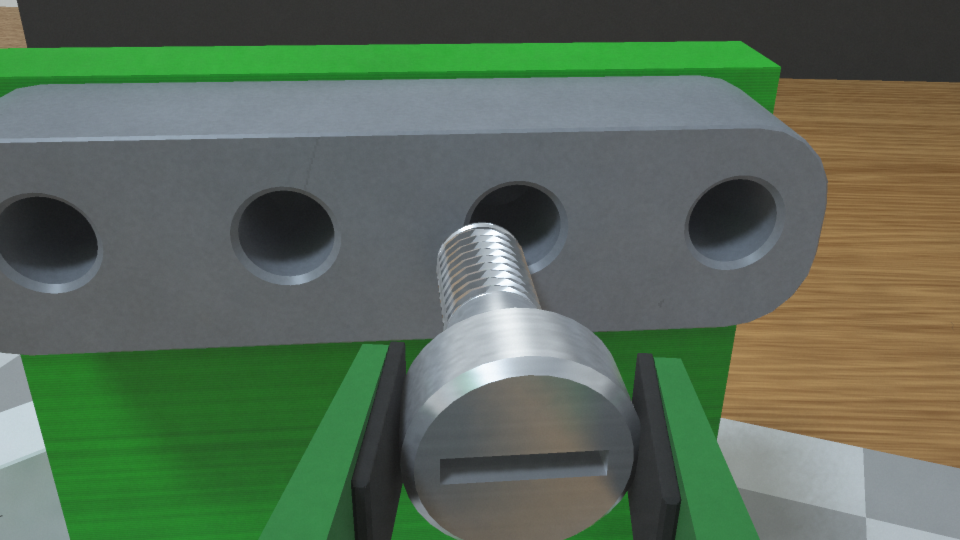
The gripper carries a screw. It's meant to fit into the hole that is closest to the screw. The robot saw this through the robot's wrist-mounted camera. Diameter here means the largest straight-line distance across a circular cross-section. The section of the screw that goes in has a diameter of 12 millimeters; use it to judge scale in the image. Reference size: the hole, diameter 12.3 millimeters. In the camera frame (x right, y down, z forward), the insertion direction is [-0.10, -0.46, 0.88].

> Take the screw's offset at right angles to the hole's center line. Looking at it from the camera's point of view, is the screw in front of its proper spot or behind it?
behind
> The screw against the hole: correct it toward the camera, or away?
toward the camera
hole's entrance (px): (515, 230)
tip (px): (479, 260)
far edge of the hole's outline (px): (525, 269)
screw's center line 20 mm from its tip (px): (496, 339)
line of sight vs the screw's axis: 28°
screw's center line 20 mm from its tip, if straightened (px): (496, 339)
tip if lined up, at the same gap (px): (516, 230)
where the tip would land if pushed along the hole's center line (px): (479, 260)
